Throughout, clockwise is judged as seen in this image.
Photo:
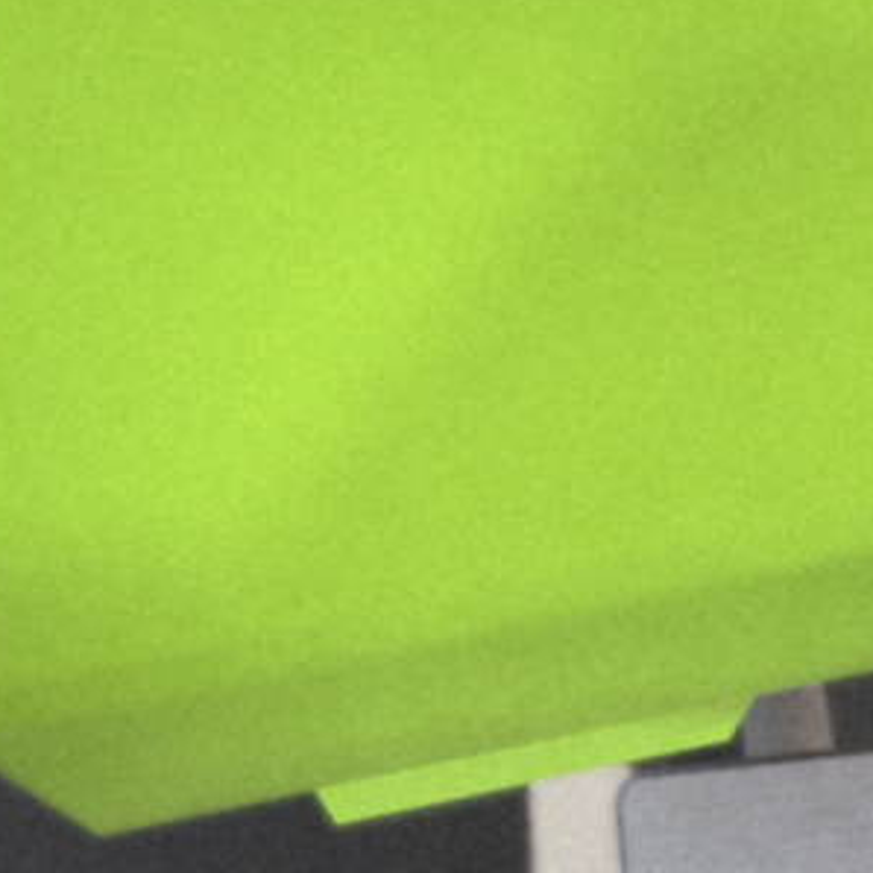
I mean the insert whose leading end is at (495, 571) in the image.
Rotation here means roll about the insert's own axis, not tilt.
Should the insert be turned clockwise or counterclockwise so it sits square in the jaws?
Clockwise
